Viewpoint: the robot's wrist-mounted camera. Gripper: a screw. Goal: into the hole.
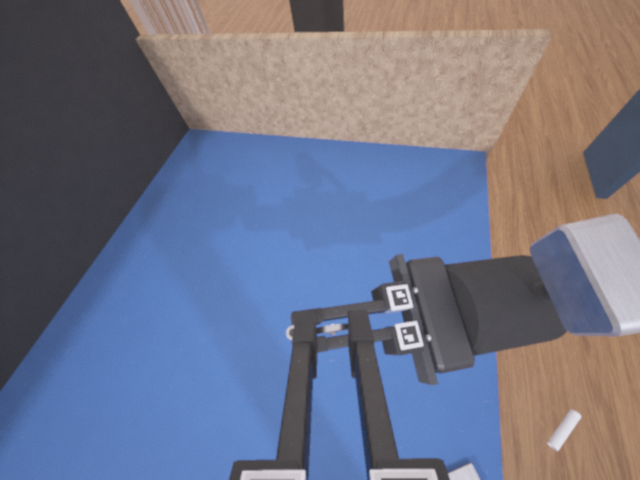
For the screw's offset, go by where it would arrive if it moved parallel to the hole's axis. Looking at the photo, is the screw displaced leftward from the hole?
No
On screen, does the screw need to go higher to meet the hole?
No
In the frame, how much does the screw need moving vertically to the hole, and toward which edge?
0.9 mm, toward the bottom edge
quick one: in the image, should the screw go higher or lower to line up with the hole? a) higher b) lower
b
